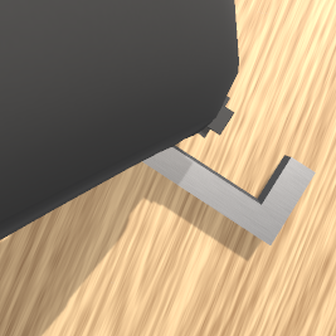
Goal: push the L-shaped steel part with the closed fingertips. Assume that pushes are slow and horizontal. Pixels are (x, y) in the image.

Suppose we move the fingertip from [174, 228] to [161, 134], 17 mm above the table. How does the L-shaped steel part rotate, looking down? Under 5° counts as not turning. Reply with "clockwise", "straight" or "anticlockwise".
clockwise

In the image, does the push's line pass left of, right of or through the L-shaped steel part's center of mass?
Left of it

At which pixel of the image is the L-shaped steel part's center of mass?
[230, 186]

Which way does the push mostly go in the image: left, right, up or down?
up
